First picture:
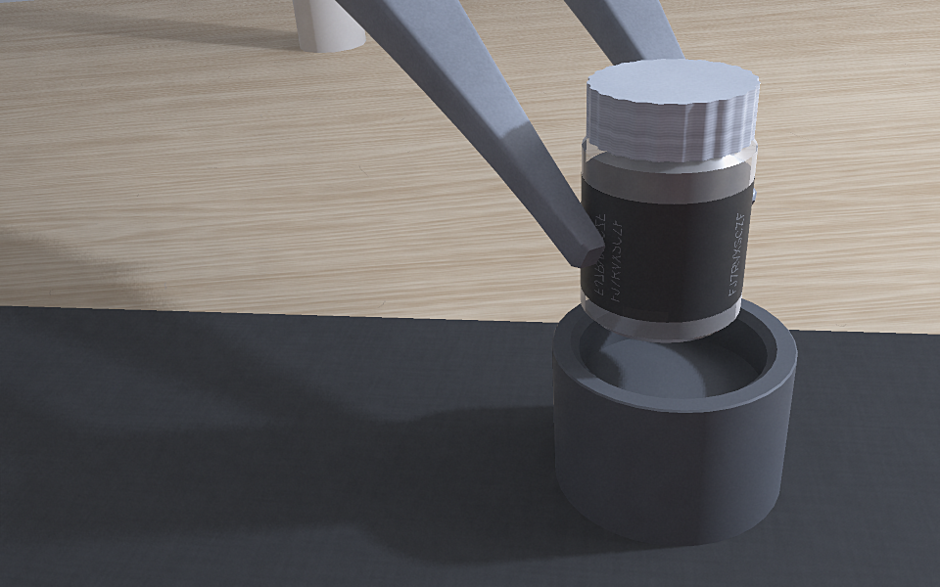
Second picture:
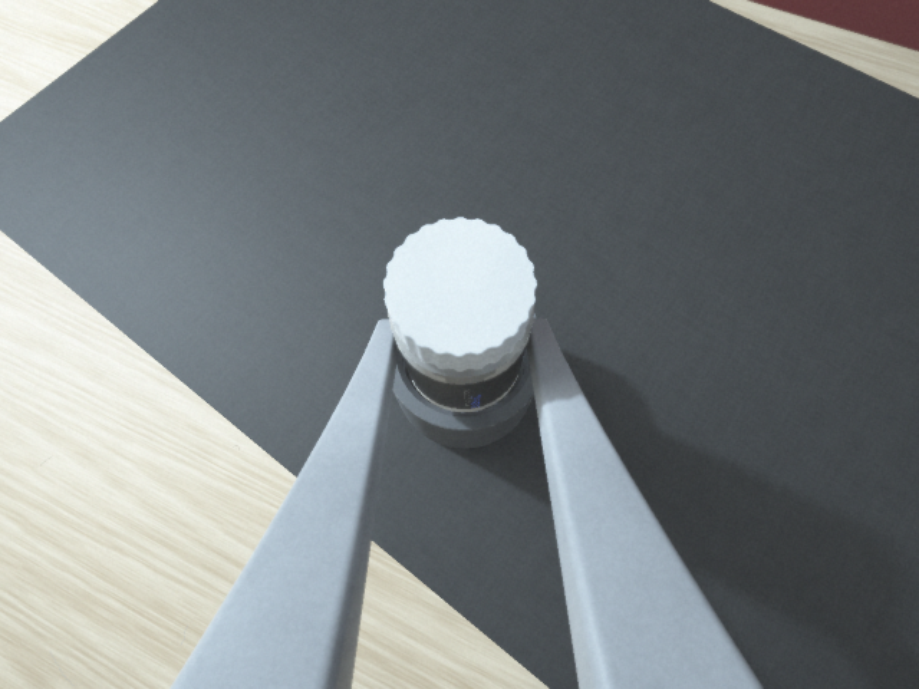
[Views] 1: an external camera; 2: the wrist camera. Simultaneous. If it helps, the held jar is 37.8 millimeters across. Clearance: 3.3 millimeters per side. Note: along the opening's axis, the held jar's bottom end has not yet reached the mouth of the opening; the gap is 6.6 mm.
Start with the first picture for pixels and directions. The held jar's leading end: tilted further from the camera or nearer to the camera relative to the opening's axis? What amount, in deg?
0.6° nearer

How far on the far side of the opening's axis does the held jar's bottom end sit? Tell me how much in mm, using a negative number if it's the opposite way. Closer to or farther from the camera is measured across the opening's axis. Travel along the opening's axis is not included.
4.5

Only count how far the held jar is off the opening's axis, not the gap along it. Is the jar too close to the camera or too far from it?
Too far

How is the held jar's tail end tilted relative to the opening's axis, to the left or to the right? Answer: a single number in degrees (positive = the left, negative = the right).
-0.9

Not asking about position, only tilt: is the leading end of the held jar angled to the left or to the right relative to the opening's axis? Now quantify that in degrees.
0.9° left
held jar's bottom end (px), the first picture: [658, 306]
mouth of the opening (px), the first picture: [671, 340]
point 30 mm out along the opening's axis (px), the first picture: [677, 226]
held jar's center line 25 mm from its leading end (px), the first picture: [664, 211]
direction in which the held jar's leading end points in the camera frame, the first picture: [0.06, 0.88, 0.48]
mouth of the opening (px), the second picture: [464, 348]
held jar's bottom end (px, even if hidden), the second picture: [464, 357]
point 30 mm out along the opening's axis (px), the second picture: [464, 314]
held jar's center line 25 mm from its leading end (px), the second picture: [462, 330]
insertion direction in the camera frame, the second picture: [0.01, 0.34, 0.94]
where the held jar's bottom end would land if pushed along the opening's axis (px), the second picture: [464, 364]
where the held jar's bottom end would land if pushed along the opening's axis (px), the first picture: [657, 329]

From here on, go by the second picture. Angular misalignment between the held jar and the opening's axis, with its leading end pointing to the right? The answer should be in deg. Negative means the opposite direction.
1.1

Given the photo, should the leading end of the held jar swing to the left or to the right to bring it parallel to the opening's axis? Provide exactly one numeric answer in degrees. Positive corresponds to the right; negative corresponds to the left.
-1.1
